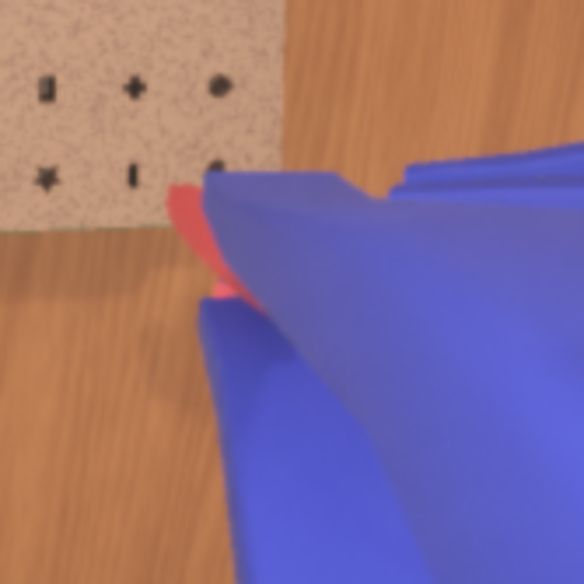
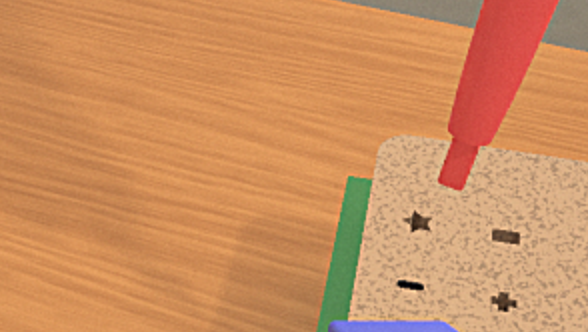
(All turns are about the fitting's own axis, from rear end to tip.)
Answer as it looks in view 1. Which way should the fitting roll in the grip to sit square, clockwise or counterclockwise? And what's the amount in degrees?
12 degrees counterclockwise

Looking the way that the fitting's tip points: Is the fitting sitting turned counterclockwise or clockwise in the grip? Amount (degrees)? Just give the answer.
12 degrees clockwise

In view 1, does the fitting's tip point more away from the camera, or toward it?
away

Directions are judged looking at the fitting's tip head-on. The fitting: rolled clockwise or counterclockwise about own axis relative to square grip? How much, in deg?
12 degrees counterclockwise
